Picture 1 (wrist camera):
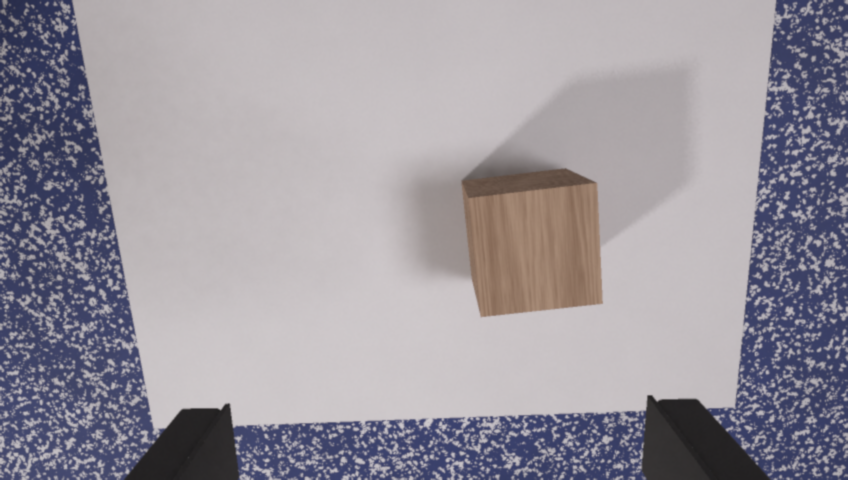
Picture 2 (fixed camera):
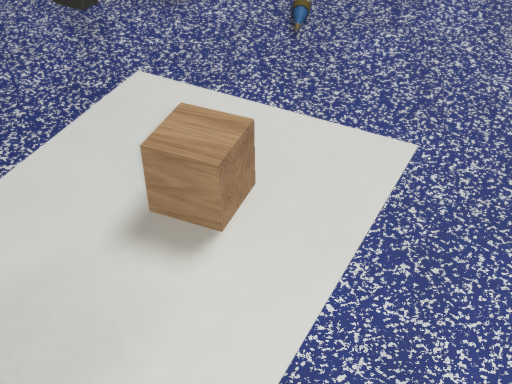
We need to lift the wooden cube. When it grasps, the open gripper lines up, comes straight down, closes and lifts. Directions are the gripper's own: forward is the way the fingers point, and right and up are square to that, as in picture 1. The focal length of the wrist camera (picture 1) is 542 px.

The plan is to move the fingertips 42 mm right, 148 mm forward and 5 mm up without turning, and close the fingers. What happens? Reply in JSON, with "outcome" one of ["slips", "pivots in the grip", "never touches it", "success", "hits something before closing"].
{"outcome": "success"}

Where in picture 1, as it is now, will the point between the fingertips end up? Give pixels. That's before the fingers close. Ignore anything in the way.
[523, 234]

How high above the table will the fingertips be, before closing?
21 mm

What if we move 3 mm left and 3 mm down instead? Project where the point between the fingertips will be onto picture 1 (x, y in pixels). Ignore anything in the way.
[422, 448]

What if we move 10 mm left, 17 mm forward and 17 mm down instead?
[398, 458]

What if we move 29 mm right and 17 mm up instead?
[590, 356]

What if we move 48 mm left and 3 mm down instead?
[199, 452]

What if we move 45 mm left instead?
[211, 440]

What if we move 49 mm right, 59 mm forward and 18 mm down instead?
[596, 371]
